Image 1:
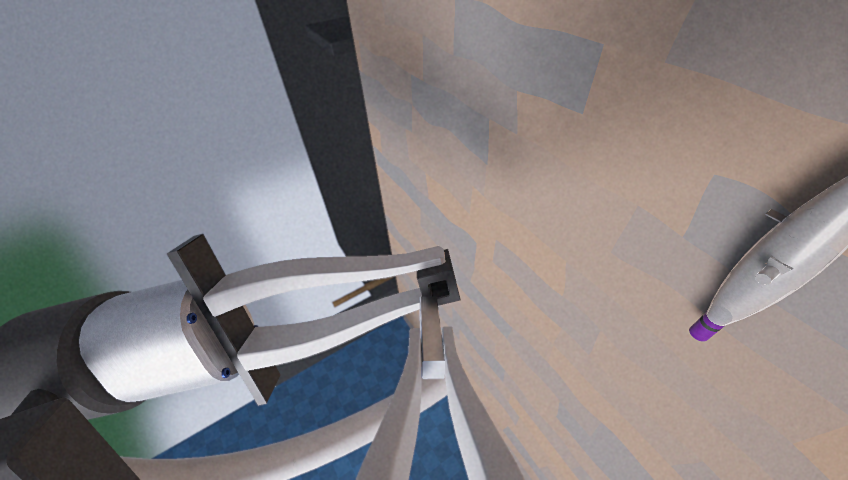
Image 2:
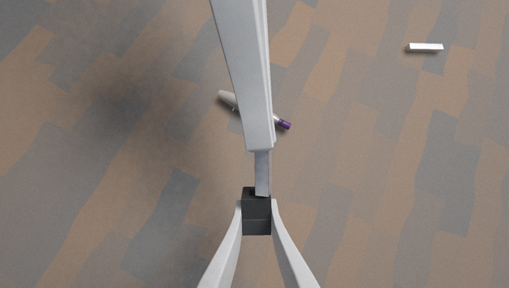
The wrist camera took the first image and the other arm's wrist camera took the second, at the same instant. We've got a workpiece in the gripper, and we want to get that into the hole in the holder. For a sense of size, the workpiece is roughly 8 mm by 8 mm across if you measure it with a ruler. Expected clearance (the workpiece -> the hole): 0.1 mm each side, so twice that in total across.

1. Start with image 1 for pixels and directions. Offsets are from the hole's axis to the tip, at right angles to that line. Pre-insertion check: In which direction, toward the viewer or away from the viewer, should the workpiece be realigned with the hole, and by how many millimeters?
Toward the viewer, 5.1 mm
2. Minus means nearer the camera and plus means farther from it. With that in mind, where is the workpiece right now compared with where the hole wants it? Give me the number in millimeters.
+5.1 mm
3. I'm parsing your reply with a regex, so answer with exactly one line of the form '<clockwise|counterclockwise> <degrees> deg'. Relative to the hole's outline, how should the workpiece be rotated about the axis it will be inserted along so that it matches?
counterclockwise 15 deg
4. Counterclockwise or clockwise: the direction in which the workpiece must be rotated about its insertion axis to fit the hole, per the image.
counterclockwise
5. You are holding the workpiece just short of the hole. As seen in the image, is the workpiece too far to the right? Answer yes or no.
No
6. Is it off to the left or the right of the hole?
left
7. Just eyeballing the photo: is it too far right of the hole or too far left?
It's too far left.
